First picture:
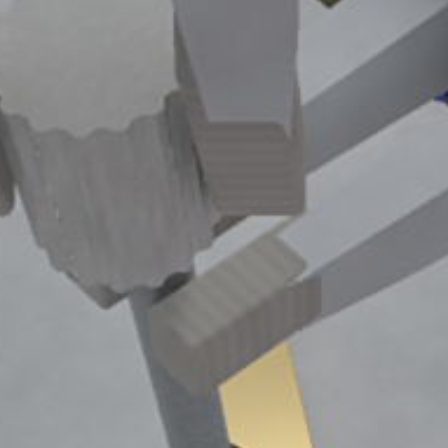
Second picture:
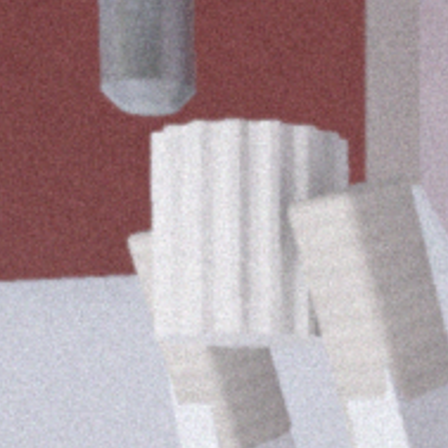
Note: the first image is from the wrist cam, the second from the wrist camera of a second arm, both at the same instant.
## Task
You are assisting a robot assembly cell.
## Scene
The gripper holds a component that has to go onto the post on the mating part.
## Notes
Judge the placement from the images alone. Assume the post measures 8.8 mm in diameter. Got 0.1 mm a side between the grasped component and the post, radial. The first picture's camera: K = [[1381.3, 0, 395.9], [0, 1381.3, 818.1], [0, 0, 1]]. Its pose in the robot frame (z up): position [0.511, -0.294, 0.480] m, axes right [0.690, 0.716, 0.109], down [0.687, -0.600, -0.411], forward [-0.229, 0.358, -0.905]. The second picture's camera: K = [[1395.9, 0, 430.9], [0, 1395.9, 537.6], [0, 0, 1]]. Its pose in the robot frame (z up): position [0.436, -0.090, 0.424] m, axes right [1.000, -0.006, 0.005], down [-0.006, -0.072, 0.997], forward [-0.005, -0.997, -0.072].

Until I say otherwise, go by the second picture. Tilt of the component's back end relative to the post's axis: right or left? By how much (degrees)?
left, 1°
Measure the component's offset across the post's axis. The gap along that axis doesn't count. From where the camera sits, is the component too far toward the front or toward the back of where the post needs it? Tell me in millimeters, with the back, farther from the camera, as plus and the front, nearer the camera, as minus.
+5.5 mm
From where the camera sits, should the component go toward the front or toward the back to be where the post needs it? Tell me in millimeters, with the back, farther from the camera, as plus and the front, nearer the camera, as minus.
-5.5 mm
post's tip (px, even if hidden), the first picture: (128, 142)
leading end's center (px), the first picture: (126, 215)
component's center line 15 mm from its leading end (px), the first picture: (97, 94)
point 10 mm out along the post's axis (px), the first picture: (109, 64)
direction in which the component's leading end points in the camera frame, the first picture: [0.00, 0.33, 0.94]
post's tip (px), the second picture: (149, 108)
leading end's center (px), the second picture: (250, 142)
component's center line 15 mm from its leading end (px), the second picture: (251, 294)
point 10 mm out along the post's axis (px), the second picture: (151, 216)
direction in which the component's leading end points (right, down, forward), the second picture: [0.00, -1.00, -0.07]
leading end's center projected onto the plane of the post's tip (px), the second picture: (249, 124)
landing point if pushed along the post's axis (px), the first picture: (129, 227)
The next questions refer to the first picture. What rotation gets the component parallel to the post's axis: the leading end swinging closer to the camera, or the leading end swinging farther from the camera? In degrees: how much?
farther, 1°
